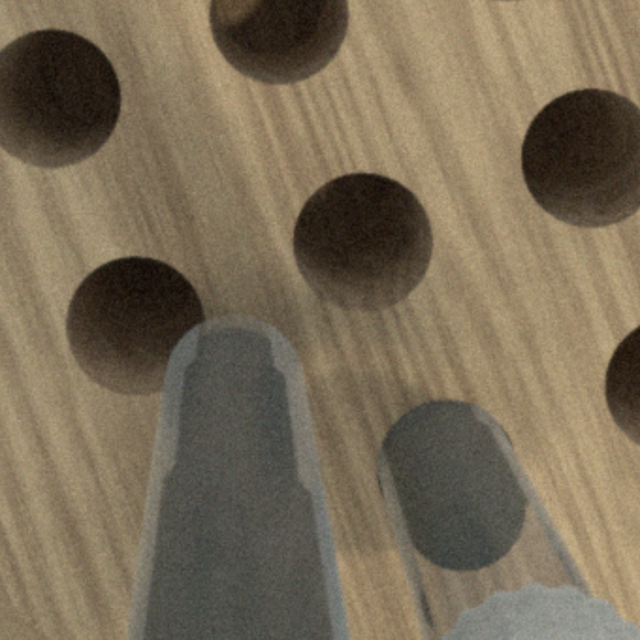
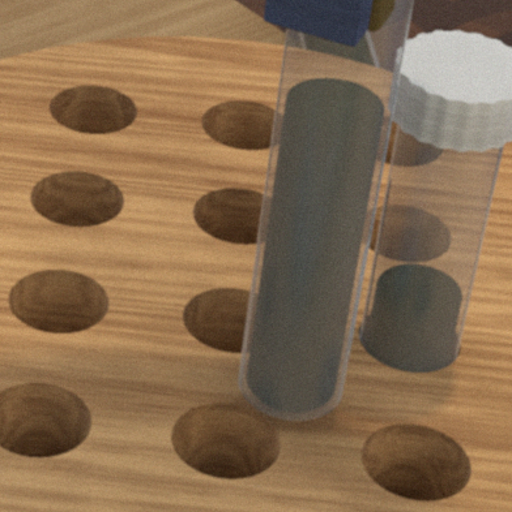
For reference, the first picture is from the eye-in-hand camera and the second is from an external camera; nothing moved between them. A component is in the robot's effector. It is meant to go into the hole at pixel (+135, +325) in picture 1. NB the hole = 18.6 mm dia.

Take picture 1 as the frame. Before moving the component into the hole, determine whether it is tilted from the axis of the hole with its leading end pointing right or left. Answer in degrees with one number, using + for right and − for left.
-1

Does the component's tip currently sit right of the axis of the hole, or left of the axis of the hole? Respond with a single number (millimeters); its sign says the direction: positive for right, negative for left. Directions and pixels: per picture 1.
13.8

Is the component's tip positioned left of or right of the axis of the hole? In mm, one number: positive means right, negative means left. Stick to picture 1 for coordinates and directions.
13.8

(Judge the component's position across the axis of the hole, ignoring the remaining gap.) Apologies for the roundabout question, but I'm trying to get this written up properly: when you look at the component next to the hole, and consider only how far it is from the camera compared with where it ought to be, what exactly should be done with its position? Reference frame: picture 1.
Move it closer to the camera

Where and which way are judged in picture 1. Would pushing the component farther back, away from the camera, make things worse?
Yes
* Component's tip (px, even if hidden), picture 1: [234, 382]
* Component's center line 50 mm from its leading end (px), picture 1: [237, 588]
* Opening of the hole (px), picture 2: [225, 440]
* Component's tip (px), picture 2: [289, 389]
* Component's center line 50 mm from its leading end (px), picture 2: [327, 151]
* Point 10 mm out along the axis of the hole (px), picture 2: [231, 396]
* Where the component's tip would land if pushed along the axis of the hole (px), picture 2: [286, 406]
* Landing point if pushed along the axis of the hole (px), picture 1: [234, 371]
